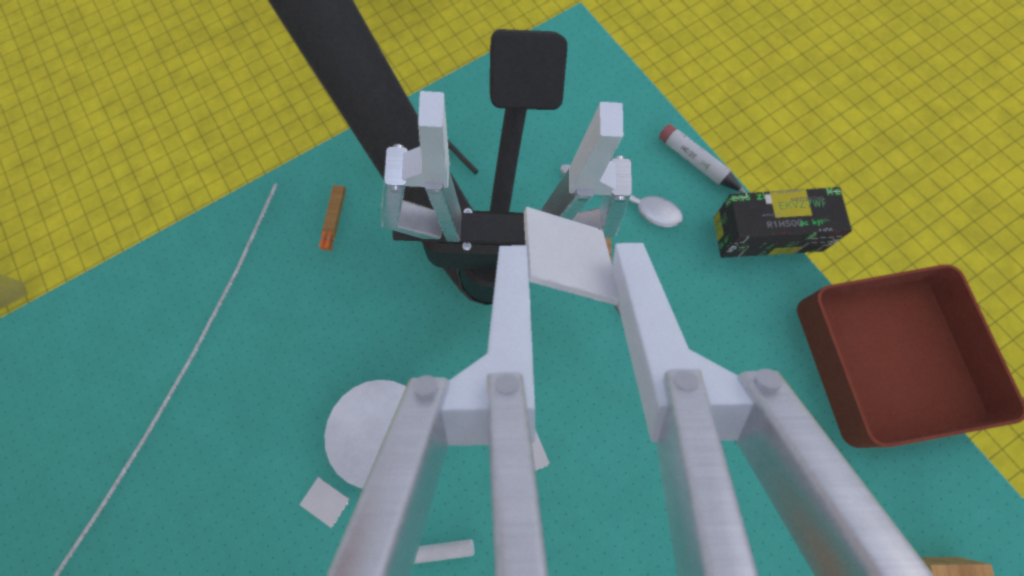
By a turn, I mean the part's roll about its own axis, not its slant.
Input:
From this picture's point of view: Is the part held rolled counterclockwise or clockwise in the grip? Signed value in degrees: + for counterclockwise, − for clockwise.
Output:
-21
